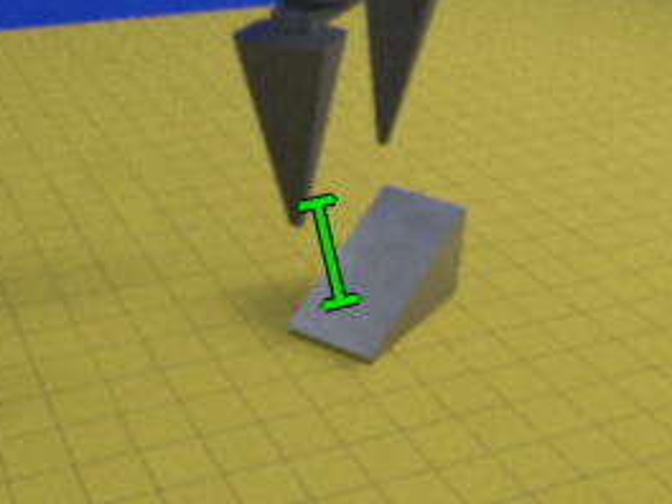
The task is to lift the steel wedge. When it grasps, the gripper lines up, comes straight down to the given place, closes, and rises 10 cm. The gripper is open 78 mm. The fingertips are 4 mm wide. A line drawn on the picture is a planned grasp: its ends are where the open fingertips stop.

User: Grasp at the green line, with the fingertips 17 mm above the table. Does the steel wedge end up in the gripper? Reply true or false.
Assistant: false
